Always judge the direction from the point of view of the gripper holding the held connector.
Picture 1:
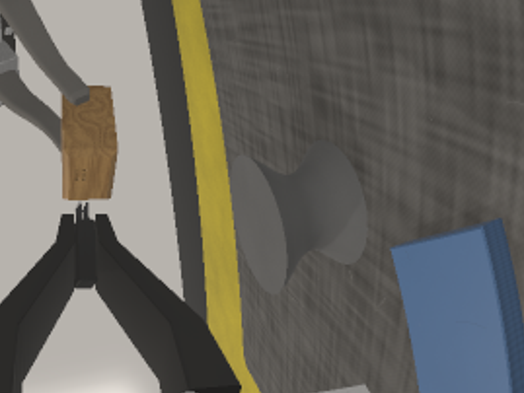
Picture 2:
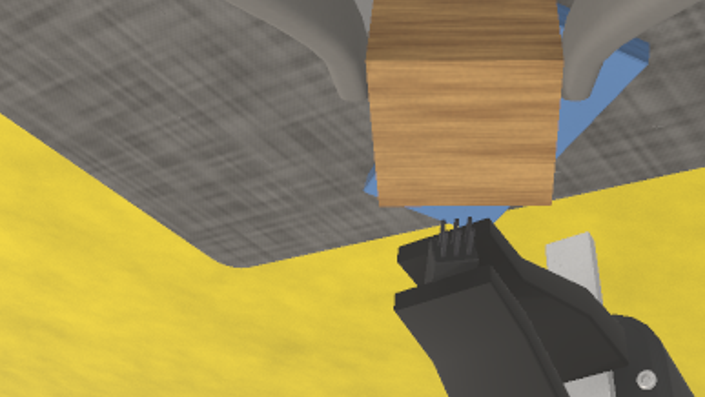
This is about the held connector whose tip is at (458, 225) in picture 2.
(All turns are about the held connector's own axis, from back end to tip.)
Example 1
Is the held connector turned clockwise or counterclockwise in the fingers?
clockwise
